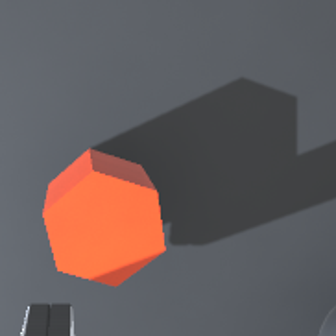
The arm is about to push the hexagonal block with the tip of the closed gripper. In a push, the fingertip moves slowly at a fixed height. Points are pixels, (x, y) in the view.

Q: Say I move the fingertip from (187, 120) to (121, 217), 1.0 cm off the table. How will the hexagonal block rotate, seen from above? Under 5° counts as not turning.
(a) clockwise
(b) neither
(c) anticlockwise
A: a
